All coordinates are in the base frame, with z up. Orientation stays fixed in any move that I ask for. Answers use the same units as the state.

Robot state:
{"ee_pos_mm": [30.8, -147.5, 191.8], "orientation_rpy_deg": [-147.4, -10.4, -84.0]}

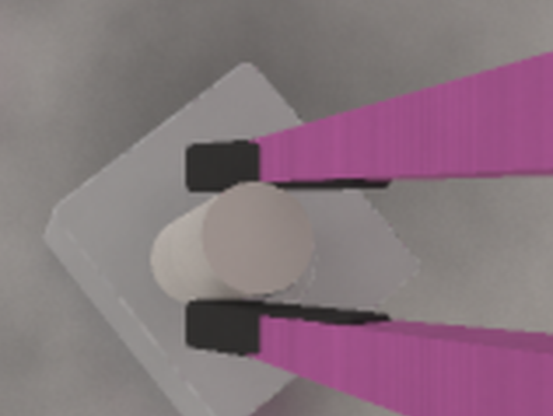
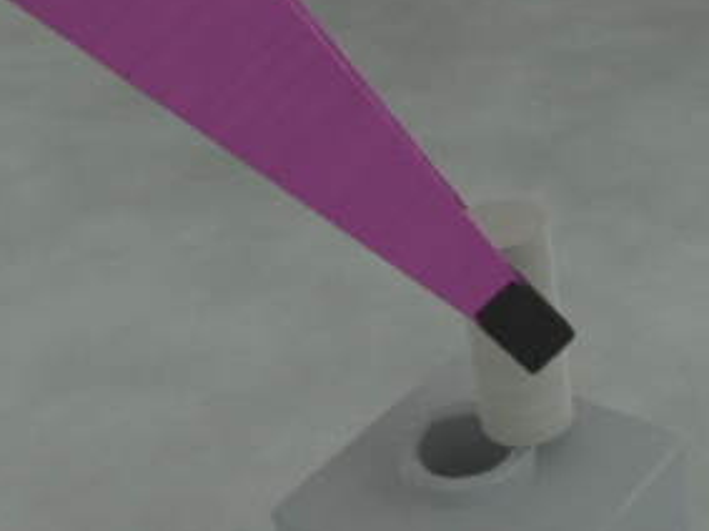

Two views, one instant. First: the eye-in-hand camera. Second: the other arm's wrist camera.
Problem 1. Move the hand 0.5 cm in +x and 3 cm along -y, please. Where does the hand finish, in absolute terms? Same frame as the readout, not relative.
[35.8, -177.5, 191.8]
